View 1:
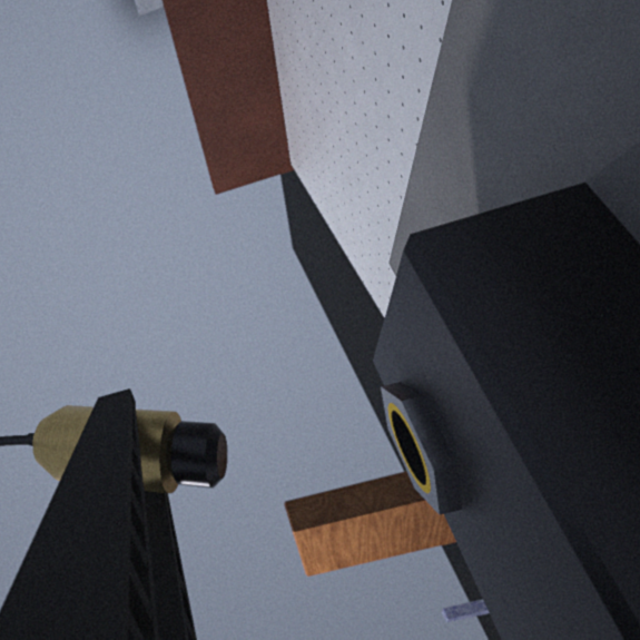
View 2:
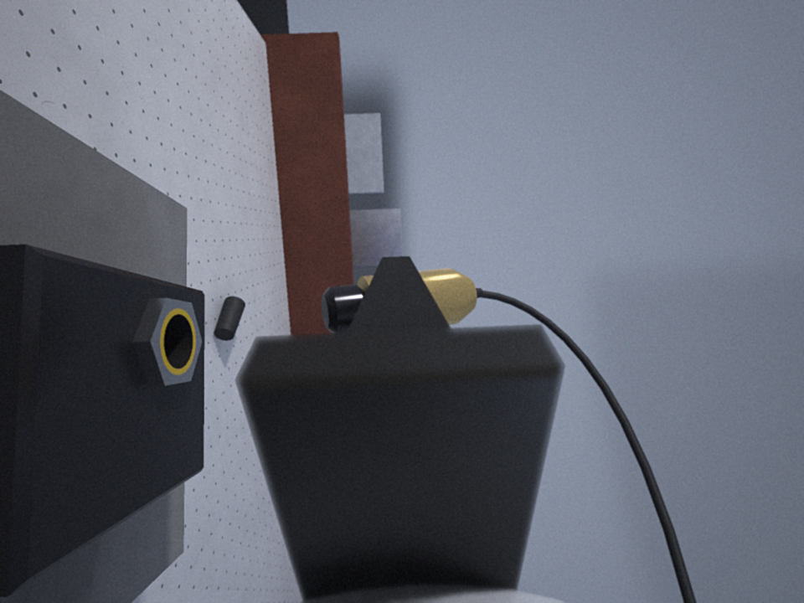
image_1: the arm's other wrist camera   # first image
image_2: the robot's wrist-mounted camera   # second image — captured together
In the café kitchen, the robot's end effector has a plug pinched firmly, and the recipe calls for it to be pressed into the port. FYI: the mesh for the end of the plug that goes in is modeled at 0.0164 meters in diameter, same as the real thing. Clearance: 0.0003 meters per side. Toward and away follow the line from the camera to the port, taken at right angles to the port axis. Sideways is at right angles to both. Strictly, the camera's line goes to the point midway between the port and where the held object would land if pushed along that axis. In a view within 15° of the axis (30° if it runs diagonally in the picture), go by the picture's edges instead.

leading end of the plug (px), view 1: (222, 455)
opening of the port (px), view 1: (408, 446)
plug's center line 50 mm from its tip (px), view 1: (60, 441)
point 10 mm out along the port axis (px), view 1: (365, 457)
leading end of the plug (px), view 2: (324, 311)
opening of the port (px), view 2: (179, 341)
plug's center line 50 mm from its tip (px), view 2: (455, 295)
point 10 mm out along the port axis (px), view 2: (211, 340)
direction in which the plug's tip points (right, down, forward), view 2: [-0.93, 0.11, -0.35]
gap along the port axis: 43.4 mm
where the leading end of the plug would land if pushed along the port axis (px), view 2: (195, 317)
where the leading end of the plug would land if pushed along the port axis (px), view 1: (385, 413)
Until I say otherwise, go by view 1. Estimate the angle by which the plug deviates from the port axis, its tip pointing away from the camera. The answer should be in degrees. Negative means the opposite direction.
-10
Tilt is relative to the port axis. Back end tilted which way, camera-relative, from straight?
Away from the camera.
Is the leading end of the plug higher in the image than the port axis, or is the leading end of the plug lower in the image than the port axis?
higher
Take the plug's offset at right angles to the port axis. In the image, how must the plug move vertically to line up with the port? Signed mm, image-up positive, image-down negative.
-8.6 mm
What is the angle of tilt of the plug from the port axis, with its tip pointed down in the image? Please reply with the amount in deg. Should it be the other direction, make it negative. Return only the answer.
+18
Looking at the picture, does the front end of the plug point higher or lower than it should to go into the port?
lower
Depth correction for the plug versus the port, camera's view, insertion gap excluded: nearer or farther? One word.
nearer
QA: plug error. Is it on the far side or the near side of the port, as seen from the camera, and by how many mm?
Far side, 9.9 mm
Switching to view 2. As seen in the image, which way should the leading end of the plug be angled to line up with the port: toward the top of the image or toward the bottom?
top
